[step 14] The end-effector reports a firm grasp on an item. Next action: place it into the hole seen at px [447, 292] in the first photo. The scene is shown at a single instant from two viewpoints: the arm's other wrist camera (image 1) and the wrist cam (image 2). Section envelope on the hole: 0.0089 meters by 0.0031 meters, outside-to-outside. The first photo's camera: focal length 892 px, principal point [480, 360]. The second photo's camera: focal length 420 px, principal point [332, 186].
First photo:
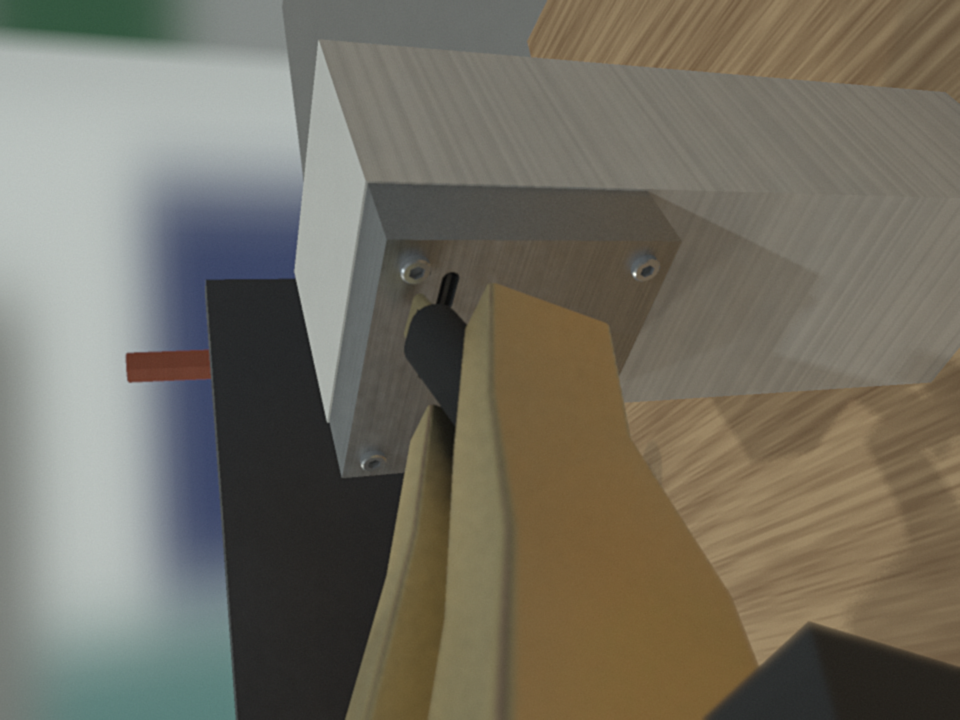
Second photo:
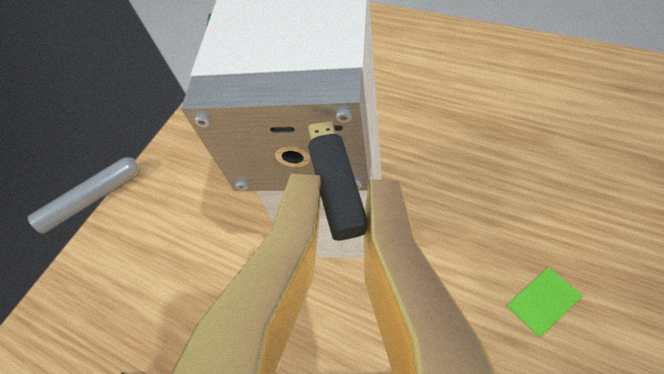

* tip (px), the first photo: [414, 316]
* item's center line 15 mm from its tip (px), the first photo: [448, 357]
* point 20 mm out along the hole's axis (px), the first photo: [480, 378]
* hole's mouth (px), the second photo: [330, 128]
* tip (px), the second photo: [320, 124]
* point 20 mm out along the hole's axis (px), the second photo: [324, 178]
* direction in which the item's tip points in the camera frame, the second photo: [-0.24, -0.85, 0.48]
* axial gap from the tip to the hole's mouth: 3.3 mm
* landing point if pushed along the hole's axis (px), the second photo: [320, 116]
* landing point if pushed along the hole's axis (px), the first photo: [410, 302]
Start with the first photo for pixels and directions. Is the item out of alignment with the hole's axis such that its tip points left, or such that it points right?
left
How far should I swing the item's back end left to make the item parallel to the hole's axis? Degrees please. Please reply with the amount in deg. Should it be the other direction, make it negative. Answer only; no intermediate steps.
+11
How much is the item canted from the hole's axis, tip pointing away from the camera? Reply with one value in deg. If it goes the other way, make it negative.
+14
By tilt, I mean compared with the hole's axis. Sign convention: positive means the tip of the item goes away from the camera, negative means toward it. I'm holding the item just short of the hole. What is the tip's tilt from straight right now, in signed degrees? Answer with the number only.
14
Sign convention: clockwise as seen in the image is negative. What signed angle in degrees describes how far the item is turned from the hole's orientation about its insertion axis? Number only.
-10
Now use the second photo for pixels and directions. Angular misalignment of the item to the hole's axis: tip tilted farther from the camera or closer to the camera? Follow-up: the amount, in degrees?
0 deg
